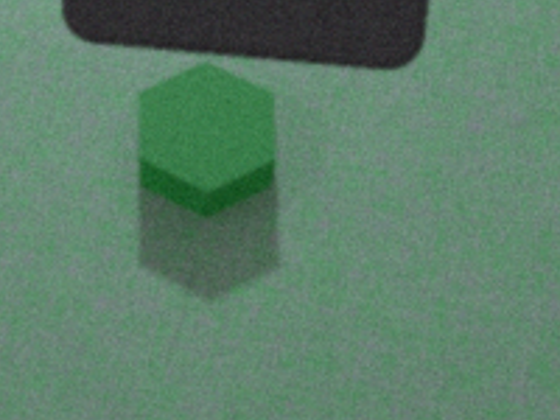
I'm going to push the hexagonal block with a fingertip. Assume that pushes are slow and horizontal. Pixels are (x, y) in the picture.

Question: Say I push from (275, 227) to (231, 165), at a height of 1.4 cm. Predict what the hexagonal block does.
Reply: It slides along with almost no turn.
